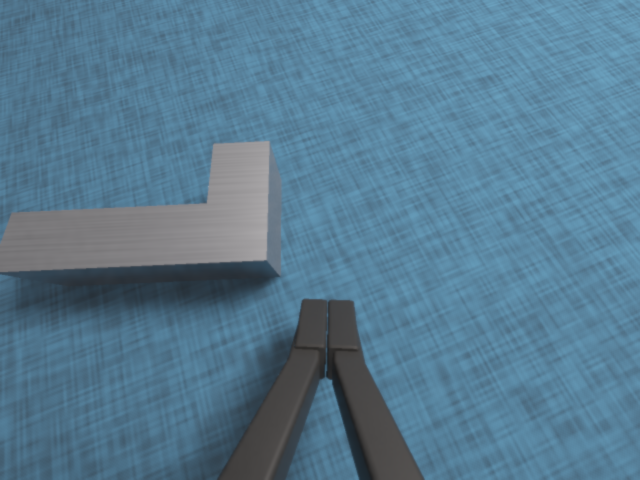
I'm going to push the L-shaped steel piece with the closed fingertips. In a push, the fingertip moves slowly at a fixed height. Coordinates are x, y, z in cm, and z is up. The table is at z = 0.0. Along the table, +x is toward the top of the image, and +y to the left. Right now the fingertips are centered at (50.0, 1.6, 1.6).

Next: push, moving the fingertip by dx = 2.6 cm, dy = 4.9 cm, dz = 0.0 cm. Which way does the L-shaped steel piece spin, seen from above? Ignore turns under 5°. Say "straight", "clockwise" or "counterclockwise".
counterclockwise

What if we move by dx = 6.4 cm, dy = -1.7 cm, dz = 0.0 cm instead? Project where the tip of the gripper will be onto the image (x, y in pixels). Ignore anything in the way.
(366, 155)

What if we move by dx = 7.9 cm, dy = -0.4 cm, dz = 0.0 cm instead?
(334, 126)

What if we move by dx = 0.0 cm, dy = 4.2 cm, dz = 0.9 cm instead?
(193, 313)
